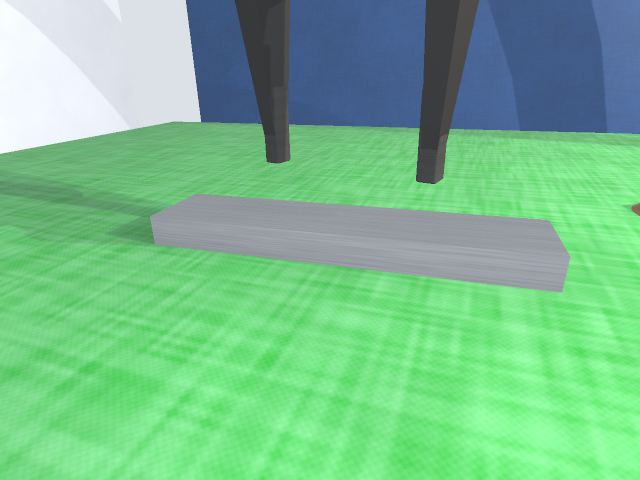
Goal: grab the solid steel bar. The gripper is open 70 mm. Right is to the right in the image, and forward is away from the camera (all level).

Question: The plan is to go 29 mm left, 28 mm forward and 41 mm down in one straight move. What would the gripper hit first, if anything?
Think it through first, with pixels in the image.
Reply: Path of the gripper's tip: (345, 169) to (290, 232)
Height above the table: 36 mm to -5 mm
After 31 mm, a finger hits the solid steel bar at (373, 220).
Answer: The solid steel bar
